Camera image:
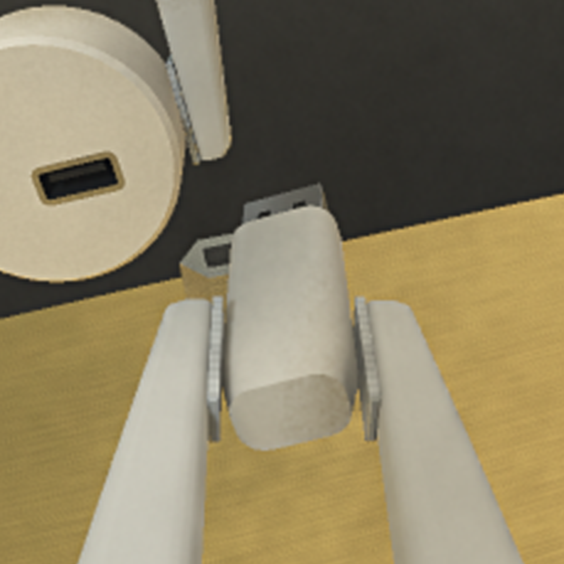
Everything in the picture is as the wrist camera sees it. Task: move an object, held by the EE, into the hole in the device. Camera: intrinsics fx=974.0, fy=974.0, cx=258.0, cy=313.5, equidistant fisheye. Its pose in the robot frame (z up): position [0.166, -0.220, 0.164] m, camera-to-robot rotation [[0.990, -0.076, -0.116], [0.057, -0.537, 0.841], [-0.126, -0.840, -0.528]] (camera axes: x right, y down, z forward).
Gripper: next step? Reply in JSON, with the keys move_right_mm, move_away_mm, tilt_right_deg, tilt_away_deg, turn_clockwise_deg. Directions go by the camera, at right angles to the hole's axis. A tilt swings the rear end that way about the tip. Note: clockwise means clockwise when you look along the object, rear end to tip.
{"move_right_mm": -32.8, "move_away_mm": 6.6, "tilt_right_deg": 2, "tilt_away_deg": 4, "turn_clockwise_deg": 4}
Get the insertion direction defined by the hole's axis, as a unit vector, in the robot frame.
[-0.05, 1.00, 0.06]
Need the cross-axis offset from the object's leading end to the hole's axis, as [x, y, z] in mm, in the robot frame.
[-33.2, -2.0, 3.1]
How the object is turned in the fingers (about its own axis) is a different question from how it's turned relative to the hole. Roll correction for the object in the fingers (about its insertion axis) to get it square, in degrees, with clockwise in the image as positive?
18°
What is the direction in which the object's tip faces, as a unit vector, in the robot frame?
[-0.04, 1.00, -0.01]
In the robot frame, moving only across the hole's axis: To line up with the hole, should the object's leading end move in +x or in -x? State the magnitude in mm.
-x, 33.2 mm
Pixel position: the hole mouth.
[77, 179]
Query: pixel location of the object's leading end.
[285, 206]
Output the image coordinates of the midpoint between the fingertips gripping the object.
[288, 317]
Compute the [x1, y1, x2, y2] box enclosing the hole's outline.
[37, 156, 119, 200]
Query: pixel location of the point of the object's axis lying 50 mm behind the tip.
[290, 409]
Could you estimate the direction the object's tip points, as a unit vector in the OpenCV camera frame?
[0.01, -0.53, 0.85]
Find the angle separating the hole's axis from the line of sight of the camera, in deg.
29 degrees
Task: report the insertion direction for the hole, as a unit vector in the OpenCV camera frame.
[0.00, -0.58, 0.81]
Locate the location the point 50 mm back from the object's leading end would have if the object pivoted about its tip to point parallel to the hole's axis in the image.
[298, 434]
